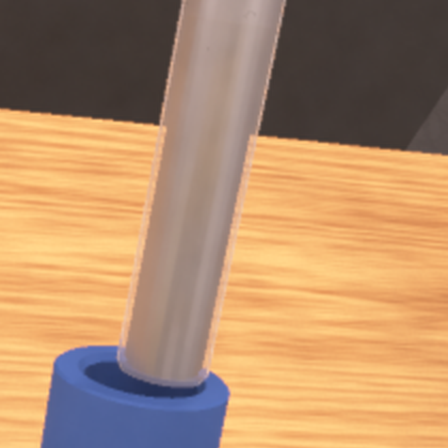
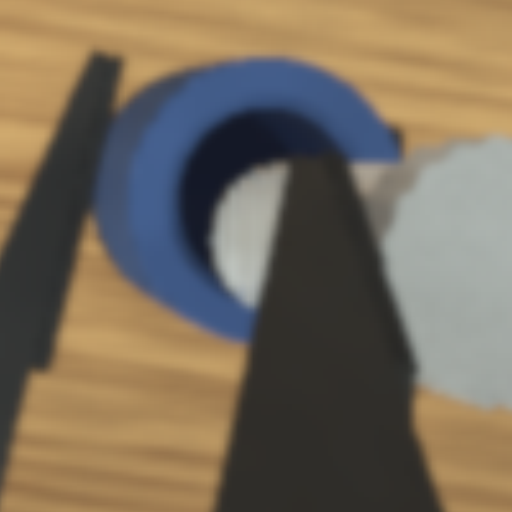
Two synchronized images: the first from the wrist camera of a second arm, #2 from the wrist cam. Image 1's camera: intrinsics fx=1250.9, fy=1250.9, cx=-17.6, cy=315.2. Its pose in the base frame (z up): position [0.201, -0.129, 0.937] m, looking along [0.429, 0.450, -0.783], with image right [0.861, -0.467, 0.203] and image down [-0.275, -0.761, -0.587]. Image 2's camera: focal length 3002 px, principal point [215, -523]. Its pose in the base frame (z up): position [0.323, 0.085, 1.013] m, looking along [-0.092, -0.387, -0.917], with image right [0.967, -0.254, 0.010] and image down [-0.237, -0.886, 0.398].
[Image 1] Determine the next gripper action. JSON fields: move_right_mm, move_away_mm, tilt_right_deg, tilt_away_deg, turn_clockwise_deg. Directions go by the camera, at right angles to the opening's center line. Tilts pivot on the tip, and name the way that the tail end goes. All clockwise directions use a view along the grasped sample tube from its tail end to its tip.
{"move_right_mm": -2.5, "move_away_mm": 2.3, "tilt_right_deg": -1, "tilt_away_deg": -1, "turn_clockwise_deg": 0}
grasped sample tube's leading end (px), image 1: [160, 372]
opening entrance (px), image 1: [141, 374]
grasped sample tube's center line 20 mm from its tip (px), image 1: [189, 226]
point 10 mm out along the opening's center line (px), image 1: [154, 303]
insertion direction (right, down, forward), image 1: [-0.13, 0.95, 0.29]
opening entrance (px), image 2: [268, 199]
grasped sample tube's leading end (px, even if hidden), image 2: [283, 239]
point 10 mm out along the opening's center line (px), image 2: [285, 202]
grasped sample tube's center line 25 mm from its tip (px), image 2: [335, 246]
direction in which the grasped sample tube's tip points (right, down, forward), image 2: [-0.13, 0.22, 0.97]
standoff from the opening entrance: 1.5 mm
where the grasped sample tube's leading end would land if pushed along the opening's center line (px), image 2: [281, 238]
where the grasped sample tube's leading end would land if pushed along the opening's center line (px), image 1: [159, 382]

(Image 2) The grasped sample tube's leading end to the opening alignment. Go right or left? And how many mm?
1.1 mm left
